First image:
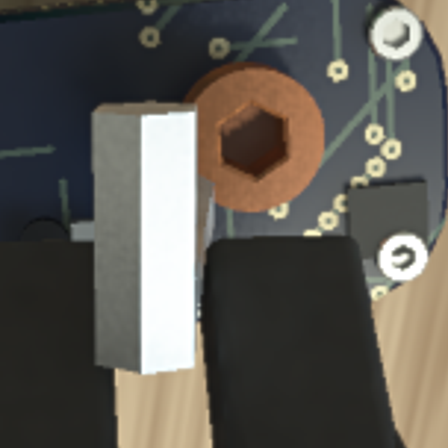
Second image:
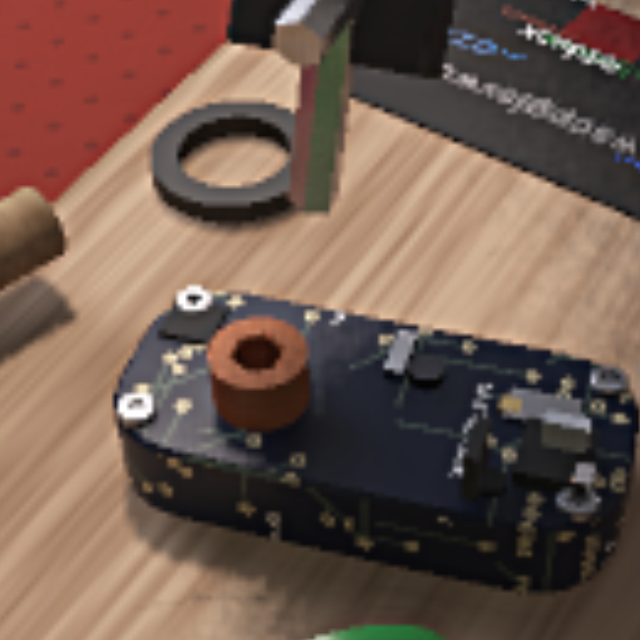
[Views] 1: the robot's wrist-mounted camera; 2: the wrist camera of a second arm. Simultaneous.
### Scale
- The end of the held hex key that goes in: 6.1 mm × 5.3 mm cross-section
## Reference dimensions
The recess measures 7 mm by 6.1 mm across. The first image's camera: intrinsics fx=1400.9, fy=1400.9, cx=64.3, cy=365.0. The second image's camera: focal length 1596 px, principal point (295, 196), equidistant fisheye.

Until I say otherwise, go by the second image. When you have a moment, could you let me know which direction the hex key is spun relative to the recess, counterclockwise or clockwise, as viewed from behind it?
Clockwise
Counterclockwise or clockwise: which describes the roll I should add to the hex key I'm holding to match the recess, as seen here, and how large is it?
Counterclockwise, 5°.
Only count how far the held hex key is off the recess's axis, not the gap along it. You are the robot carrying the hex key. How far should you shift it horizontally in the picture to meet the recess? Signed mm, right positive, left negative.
-8.3 mm
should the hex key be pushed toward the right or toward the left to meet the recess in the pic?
toward the left
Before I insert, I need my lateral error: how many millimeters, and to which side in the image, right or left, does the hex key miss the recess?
8.3 mm, right
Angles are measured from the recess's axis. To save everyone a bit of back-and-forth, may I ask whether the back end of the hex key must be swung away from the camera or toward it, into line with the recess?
Away
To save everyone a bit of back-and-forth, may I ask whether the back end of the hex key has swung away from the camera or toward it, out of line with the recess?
Toward
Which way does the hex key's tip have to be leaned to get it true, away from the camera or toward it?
Toward
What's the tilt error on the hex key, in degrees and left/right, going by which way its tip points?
7° left
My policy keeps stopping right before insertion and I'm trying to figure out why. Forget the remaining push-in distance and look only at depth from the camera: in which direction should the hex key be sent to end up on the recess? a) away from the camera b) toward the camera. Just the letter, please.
a
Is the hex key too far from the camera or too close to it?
Too close to the camera, by 3.2 mm.
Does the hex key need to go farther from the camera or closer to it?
Farther from the camera, by 3.2 mm.
